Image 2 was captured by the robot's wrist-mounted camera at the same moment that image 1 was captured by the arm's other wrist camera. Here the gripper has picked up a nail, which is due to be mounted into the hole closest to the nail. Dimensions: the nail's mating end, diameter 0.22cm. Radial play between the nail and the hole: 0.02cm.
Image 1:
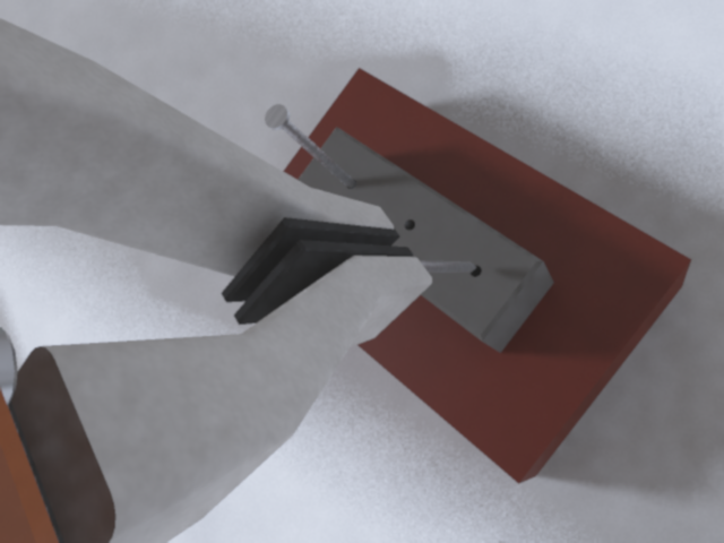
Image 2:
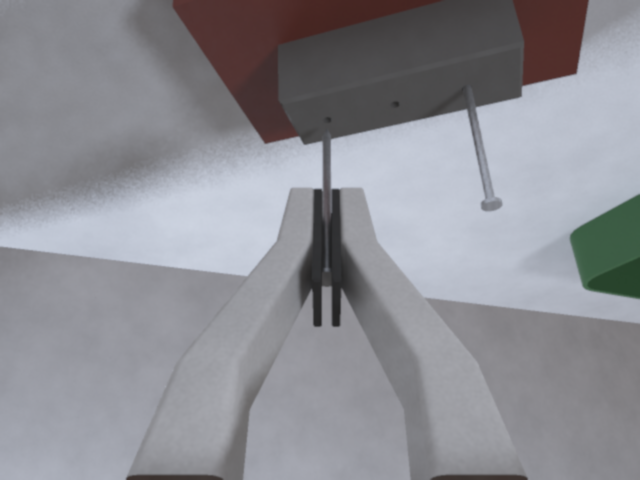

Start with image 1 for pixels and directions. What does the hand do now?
Tilt the nail's back end 13° right and 12° up in the image, pivoting on its tip. Shift the nail 0.6 mm left. Then push it straight in.
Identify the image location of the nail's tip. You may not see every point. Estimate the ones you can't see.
(475, 267)
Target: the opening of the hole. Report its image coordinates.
(475, 271)
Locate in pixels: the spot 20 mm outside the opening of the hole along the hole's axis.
(450, 244)
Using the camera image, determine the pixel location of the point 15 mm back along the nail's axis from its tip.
(440, 266)
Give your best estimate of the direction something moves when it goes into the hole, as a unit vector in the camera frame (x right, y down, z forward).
[0.38, 0.23, 0.90]
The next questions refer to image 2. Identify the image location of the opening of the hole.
(327, 120)
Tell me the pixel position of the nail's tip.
(326, 129)
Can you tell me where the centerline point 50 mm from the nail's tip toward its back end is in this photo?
(326, 271)
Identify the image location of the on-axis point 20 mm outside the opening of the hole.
(331, 183)
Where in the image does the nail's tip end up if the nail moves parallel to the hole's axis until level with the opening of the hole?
(326, 121)
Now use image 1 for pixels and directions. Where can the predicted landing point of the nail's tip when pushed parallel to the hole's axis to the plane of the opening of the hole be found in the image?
(478, 270)
